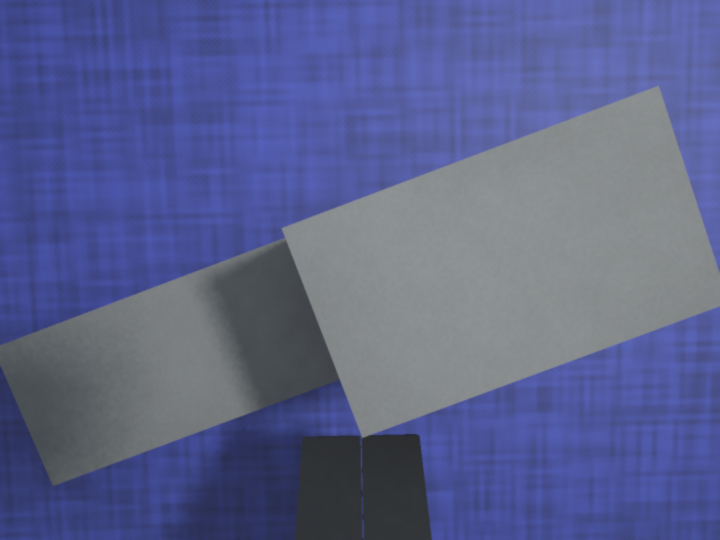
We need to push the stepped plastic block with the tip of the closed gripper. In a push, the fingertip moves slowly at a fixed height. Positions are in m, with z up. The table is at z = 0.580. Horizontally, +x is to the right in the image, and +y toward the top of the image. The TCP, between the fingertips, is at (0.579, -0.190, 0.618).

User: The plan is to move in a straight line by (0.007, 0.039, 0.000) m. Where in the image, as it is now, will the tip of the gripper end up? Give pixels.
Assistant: (392, 292)

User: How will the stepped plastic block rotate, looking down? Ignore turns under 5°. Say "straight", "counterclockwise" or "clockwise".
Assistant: straight
